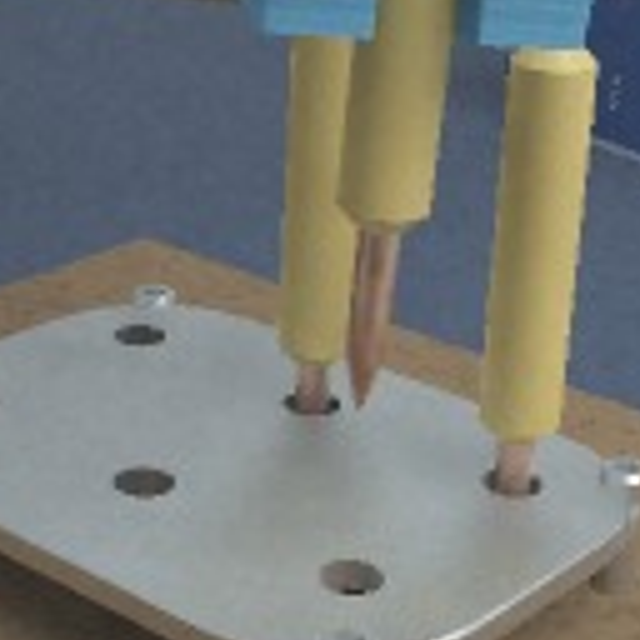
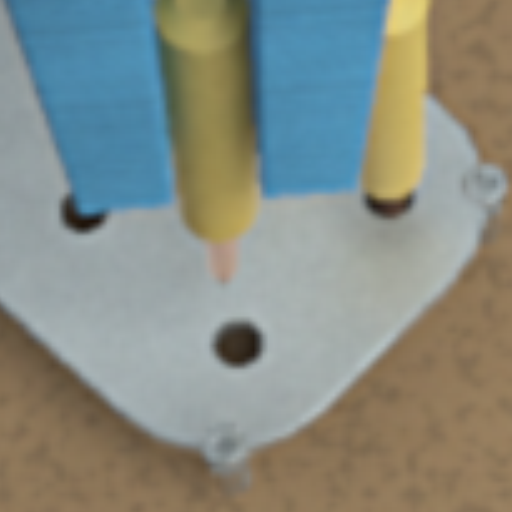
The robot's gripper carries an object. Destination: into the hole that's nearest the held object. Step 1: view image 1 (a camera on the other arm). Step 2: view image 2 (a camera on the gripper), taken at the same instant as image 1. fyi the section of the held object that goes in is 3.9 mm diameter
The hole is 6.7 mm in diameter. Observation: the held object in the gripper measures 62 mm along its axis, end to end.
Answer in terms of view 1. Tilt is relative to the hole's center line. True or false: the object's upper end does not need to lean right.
true
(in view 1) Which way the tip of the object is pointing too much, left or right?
It points too much to the left.
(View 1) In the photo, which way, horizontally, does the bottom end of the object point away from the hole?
Left
